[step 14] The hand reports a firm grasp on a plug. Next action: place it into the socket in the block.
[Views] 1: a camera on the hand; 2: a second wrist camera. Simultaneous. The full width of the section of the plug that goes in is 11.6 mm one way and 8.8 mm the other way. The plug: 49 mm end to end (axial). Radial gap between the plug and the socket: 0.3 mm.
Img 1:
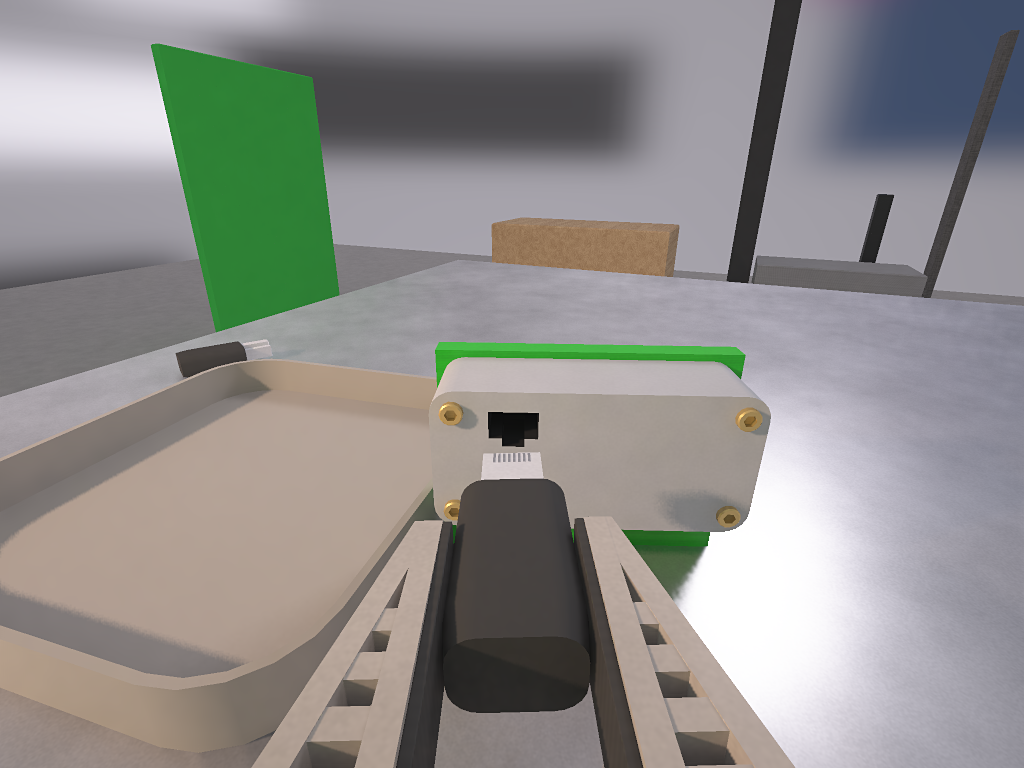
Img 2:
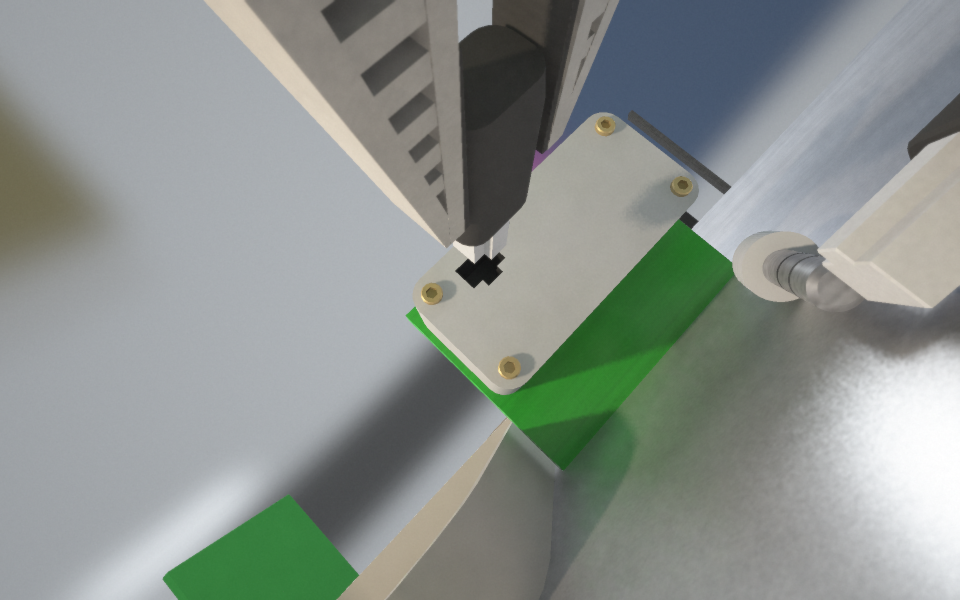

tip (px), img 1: (512, 466)
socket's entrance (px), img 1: (513, 425)
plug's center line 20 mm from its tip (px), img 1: (513, 525)
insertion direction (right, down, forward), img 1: [0.03, -0.39, 0.92]
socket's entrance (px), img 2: (480, 264)
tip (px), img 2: (481, 237)
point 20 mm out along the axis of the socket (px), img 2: (480, 234)
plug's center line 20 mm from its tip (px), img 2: (481, 191)
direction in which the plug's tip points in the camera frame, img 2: [0.00, 0.31, 0.95]
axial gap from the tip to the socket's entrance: 0.0181 m
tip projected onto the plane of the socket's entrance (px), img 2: (480, 263)
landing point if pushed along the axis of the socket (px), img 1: (514, 425)

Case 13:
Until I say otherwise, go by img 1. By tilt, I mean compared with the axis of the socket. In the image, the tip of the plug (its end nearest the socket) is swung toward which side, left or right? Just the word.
left

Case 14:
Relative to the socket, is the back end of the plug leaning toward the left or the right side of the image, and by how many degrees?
Toward the right side, 2 degrees

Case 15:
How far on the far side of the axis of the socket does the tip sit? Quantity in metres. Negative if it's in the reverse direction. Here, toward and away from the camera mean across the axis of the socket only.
0.0000

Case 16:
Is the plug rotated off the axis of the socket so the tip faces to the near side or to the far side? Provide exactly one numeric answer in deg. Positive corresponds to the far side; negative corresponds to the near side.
2

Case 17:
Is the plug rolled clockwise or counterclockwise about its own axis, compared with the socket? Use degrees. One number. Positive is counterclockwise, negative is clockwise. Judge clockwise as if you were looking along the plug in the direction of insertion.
2
